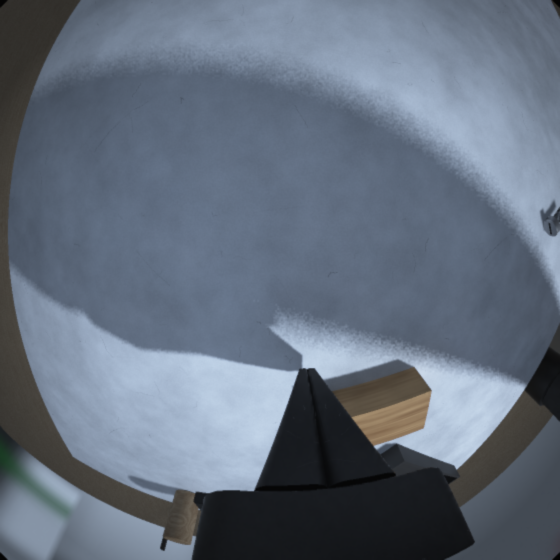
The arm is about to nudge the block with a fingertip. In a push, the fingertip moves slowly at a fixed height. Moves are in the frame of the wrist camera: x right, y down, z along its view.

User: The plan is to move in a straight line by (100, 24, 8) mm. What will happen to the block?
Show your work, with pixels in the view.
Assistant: The push goes from (306, 375) to (422, 387).
In the view, it goes mostly right.
The center of mass is at (375, 413). Projected to the push's height, it's at (373, 408).
The push's line passes above the center of mass.
Pushing right, above the center of mass, turns it clockwise.
Answer: It slides, and turns clockwise by about 25° (seen from above).
